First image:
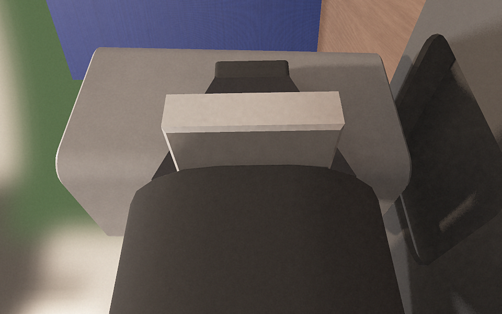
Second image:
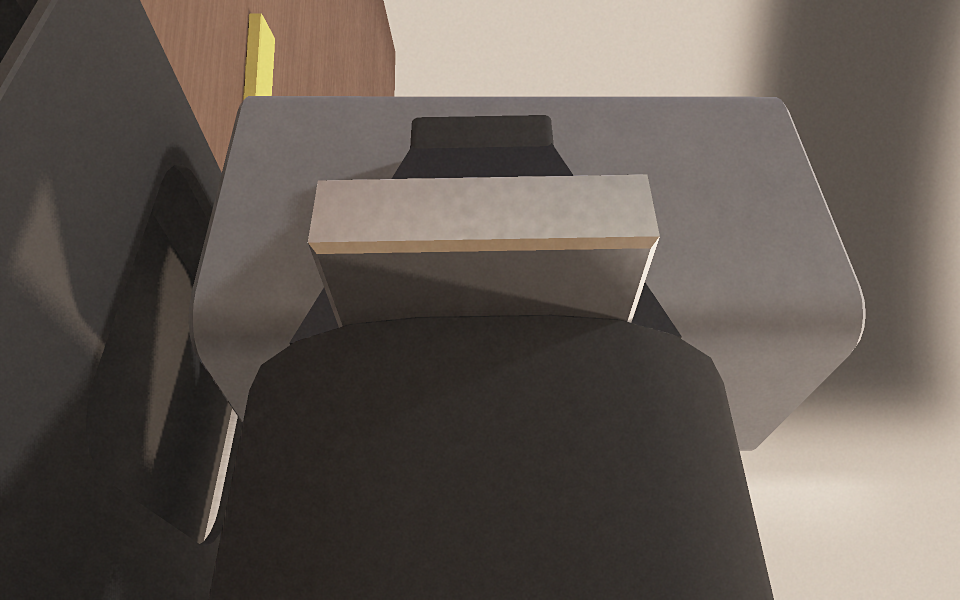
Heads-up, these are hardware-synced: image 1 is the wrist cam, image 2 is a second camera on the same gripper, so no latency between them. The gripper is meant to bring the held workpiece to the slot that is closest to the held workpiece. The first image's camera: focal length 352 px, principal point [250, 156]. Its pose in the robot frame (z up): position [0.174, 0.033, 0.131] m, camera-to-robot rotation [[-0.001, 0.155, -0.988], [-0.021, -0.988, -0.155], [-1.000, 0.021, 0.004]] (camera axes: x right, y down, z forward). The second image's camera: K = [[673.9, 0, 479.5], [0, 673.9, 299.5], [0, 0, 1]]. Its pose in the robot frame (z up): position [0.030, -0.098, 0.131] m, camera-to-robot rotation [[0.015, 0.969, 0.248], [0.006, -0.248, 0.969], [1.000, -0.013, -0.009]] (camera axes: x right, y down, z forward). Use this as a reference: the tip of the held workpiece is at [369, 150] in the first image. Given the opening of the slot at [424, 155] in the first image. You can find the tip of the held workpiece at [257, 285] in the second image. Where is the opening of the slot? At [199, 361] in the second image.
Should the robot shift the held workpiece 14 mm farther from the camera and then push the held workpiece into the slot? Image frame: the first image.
No. That move goes the wrong way. Swing the held workpiece's tail end 2° down in the image, pivoting on its tip. Shift the held workpiece 14 mm closer to the camera. Then guide it straight in.
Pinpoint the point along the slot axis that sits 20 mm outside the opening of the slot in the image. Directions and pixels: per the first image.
[358, 157]
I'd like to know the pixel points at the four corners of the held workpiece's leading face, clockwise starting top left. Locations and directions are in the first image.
[378, 48], [416, 175], [361, 242], [343, 136]
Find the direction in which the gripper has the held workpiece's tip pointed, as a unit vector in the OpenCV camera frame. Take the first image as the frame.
[1.00, 0.02, 0.02]
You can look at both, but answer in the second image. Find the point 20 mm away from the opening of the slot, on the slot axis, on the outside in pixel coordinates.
[310, 360]
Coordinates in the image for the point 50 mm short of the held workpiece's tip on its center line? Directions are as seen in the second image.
[544, 283]
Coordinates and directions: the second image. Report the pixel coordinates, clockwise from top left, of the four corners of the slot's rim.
[176, 139], [267, 313], [219, 557], [67, 454]
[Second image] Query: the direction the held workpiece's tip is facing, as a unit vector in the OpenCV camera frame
[-1.00, 0.01, -0.03]
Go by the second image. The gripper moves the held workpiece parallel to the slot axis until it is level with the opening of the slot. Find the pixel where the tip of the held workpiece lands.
[189, 286]
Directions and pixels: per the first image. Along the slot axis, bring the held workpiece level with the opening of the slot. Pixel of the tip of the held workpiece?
[404, 149]
